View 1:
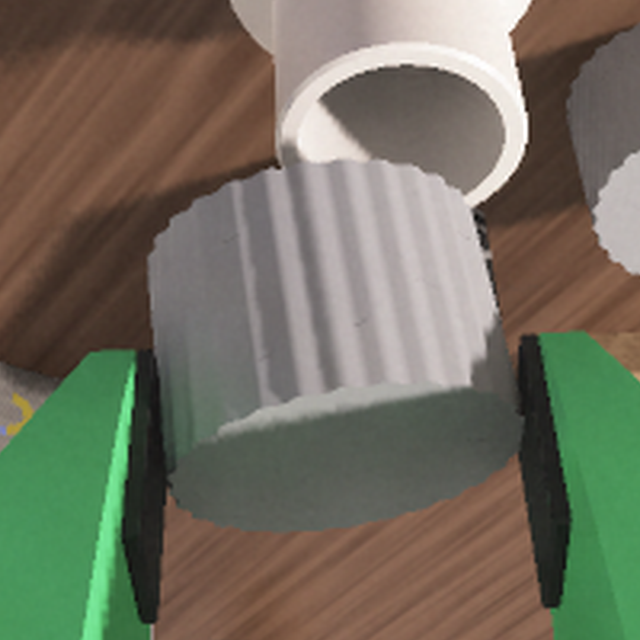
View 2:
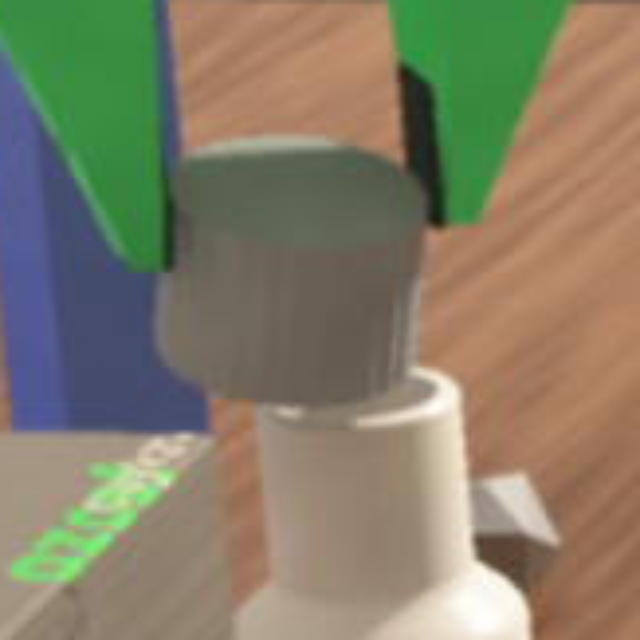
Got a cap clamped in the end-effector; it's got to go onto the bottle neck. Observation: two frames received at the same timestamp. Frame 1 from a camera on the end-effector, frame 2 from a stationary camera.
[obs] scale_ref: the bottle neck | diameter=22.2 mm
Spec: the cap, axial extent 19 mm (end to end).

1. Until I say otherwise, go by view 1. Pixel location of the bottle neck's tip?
(401, 142)
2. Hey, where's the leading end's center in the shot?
(311, 250)
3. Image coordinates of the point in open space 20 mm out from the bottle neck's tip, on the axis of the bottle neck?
(421, 326)
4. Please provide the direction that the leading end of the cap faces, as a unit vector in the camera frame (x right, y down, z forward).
[-0.14, -0.75, 0.64]
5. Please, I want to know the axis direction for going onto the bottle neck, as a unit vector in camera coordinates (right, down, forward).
[-0.01, -0.61, 0.79]
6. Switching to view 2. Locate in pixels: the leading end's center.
(284, 348)
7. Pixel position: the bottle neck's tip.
(356, 395)
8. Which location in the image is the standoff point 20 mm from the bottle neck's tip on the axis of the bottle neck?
(339, 218)
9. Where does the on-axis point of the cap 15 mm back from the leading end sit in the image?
(294, 222)
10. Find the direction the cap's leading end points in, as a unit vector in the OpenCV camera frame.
[-0.05, 0.90, 0.43]
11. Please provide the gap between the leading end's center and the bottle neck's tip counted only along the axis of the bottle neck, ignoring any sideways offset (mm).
7.8 mm
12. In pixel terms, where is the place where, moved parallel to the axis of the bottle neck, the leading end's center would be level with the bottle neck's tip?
(291, 418)
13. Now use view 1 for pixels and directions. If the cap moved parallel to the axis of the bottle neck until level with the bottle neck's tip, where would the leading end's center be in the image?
(309, 184)
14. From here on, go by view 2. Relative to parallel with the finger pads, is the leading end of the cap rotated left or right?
left
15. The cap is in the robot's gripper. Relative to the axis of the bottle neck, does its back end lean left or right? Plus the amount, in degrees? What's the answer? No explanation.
right, 9°
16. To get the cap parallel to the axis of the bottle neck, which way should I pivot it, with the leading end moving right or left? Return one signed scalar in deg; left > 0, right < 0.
-9
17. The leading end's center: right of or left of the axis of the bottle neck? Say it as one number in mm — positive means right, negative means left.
-7.2
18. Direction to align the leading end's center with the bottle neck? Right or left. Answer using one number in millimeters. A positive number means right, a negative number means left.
7.2
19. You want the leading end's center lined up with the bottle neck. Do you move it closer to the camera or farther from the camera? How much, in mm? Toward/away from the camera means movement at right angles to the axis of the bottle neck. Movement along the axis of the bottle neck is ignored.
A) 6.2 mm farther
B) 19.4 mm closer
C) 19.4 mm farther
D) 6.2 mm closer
A
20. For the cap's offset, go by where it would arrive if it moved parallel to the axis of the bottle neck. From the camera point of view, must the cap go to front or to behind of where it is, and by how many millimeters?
To behind, 6.2 mm
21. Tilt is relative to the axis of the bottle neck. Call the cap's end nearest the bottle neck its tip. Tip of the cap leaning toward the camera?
No
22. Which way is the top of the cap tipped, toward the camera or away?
toward
